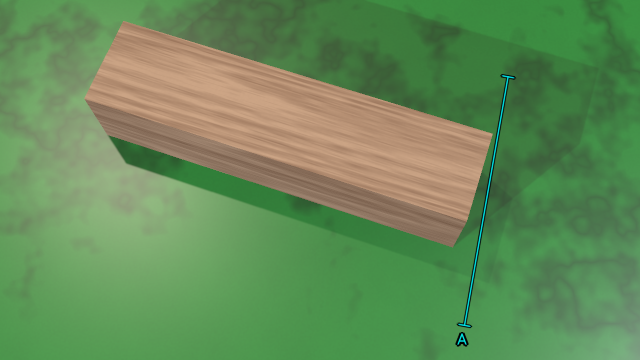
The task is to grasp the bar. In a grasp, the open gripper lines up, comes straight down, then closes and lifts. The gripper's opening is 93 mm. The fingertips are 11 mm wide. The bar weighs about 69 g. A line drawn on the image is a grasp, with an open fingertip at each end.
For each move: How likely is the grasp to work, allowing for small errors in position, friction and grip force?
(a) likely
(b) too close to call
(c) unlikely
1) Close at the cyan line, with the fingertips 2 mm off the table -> c
